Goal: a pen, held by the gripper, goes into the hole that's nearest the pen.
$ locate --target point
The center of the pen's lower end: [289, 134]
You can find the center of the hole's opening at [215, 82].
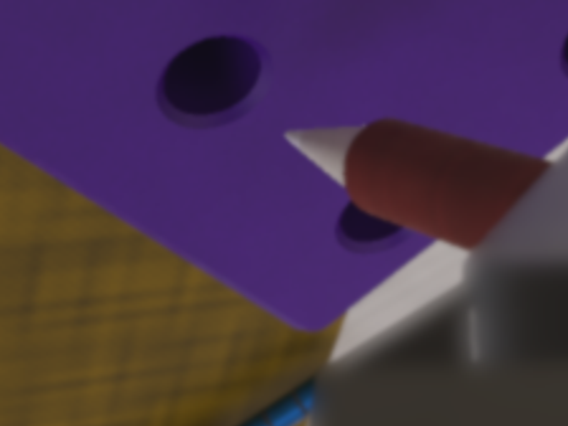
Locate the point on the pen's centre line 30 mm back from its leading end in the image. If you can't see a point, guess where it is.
[432, 182]

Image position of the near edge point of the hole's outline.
[198, 48]

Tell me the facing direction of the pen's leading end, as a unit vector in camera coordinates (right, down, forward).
[-0.55, -0.12, 0.83]

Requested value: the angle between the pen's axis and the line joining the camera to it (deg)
30 degrees

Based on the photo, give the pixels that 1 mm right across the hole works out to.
8.5

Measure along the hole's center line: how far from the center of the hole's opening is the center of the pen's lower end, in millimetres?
9.5 mm

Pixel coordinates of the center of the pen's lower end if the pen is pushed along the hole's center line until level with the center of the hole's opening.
[263, 83]

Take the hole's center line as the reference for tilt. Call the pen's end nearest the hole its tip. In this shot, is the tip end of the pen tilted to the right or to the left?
It's tilted to the left.

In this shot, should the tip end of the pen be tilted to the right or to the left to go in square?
It should be tilted to the right.

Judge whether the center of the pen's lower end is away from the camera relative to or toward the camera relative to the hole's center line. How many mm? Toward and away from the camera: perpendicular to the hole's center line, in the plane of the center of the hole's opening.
Away, 3.6 mm

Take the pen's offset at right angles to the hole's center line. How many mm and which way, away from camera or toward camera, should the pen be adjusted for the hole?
3.6 mm toward the camera.

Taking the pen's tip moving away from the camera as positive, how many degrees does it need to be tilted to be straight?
-25°

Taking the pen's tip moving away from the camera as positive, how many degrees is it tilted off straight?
25°

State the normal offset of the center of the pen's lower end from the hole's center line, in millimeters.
6.2 mm
